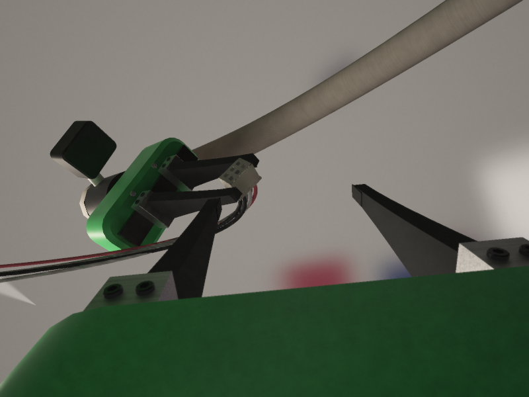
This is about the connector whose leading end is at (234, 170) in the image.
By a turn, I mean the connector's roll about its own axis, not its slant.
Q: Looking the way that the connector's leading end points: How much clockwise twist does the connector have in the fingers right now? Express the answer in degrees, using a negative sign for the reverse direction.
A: -21
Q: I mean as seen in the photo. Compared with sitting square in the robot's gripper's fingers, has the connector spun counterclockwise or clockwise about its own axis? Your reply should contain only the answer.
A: clockwise
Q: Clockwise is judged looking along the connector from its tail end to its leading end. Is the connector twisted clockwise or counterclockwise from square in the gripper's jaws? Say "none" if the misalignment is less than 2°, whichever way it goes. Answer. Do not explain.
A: counterclockwise
